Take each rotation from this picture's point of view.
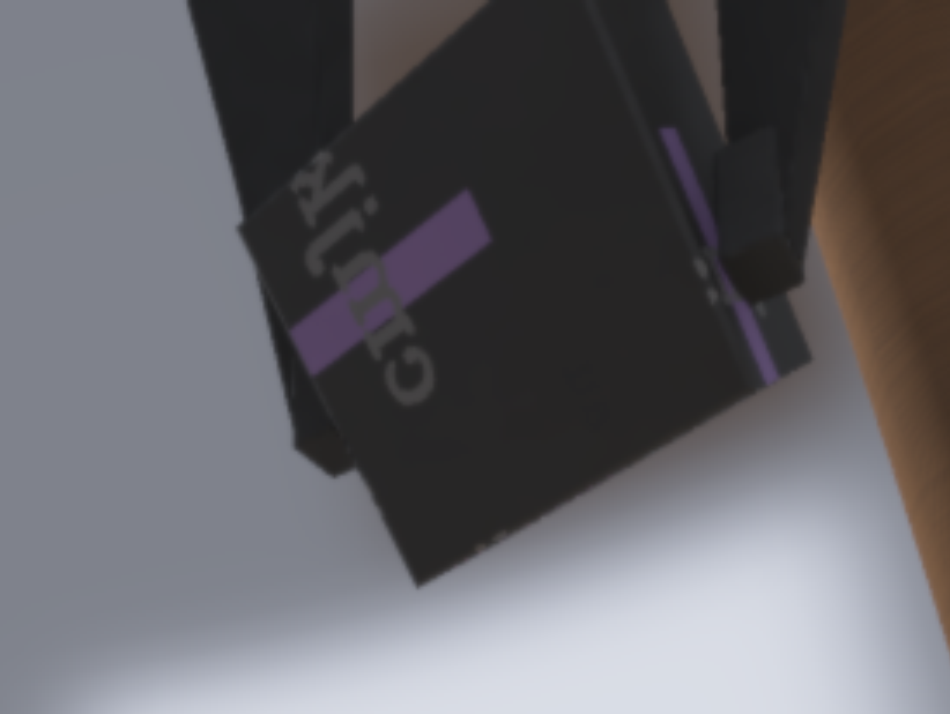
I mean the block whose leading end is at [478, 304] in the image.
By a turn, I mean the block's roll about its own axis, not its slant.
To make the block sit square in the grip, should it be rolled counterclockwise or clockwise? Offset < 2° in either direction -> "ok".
clockwise
